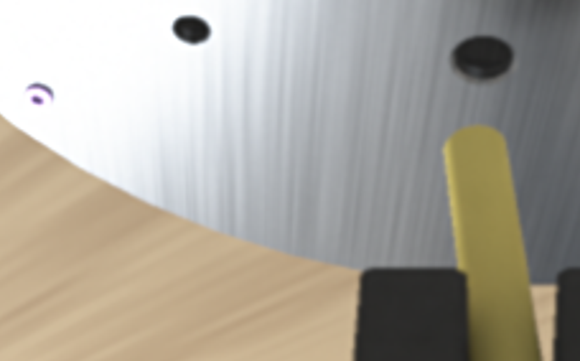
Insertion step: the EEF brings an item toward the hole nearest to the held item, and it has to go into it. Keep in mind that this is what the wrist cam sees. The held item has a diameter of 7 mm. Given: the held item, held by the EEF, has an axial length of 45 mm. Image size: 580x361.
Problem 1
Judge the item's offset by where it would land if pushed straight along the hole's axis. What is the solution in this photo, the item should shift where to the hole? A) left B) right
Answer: B

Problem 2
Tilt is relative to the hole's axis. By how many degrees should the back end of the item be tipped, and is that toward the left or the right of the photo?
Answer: 6.5°, toward the left.

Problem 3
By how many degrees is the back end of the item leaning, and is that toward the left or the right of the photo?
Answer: 6.5°, toward the right.

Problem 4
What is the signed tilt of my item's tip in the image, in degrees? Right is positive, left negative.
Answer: -6.5°

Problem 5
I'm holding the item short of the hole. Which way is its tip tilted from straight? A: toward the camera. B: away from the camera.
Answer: B

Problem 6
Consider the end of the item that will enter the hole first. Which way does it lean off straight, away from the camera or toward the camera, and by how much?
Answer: Away from the camera, 3.7°
